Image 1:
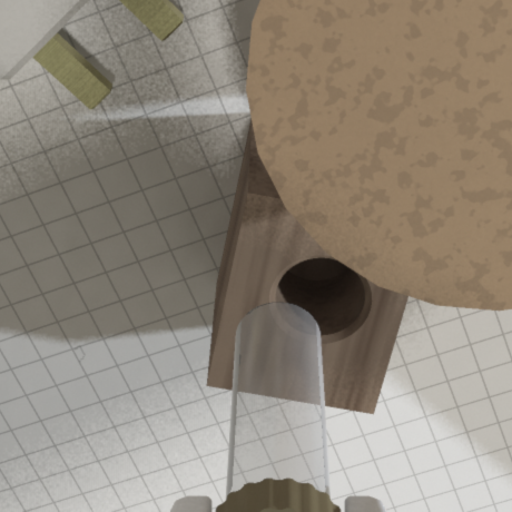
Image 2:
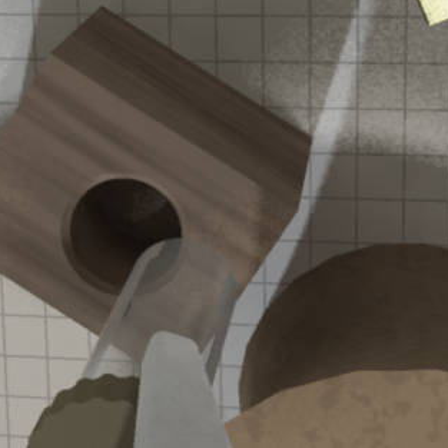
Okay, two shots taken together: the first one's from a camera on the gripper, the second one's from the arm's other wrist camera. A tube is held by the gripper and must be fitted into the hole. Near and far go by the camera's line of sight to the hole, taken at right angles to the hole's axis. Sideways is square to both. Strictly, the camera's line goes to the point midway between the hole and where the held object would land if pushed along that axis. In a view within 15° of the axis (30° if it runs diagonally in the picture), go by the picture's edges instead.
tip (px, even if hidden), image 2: [183, 287]
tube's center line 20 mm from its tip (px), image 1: [278, 403]
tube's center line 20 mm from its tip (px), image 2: [161, 345]
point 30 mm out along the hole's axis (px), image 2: [86, 304]
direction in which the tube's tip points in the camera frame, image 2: [0.17, -0.21, 0.96]
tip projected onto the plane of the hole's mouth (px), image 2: [211, 214]
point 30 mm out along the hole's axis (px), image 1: [326, 385]
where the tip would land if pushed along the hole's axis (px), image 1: [278, 248]
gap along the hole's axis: 32.1 mm
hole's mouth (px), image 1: [320, 300]
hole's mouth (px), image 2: [124, 235]

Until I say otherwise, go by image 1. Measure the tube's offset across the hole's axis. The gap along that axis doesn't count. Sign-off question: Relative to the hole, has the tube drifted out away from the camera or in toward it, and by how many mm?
In toward the camera, 12.1 mm

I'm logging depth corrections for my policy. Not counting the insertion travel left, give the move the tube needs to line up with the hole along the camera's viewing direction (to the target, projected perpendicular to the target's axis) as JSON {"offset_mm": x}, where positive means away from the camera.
{"offset_mm": 12.1}
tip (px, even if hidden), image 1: [278, 335]
